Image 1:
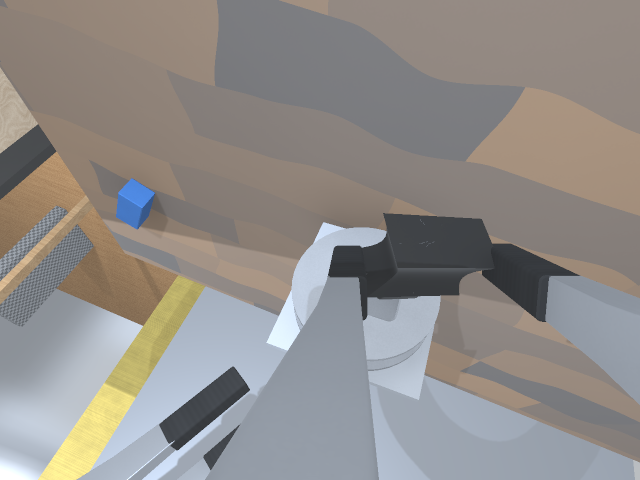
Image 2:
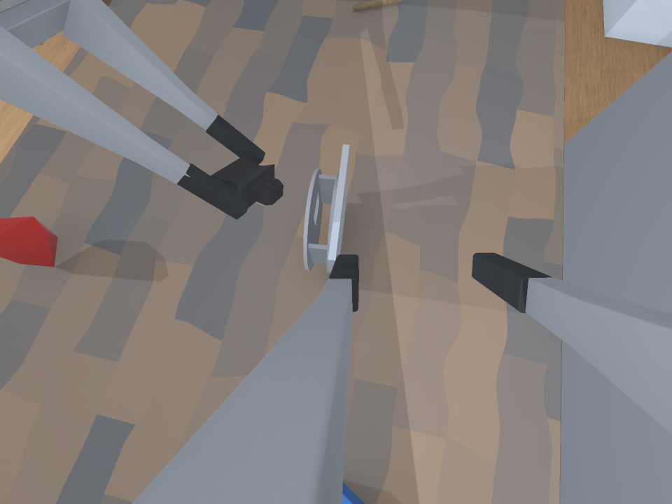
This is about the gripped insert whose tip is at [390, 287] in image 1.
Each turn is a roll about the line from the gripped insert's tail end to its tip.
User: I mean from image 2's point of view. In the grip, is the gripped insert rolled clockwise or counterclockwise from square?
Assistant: clockwise

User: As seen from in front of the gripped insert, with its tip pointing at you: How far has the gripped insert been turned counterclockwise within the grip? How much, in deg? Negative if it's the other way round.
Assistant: -10

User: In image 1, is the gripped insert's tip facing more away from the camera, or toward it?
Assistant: away

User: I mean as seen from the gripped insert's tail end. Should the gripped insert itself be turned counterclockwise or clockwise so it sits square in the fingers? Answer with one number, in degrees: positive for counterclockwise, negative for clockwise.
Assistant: -10

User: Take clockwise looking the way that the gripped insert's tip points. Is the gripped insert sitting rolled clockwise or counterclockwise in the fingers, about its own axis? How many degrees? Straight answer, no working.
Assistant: counterclockwise, 10°
